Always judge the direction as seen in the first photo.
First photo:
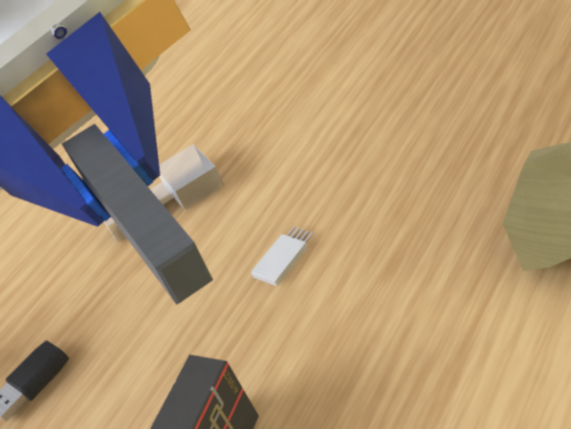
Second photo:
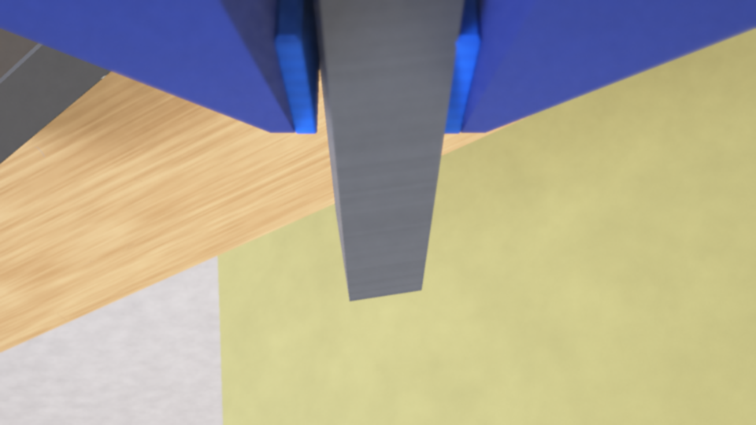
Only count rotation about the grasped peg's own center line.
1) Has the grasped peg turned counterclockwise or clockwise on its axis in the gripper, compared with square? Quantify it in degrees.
Clockwise, 9°
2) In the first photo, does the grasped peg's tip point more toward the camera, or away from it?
Toward
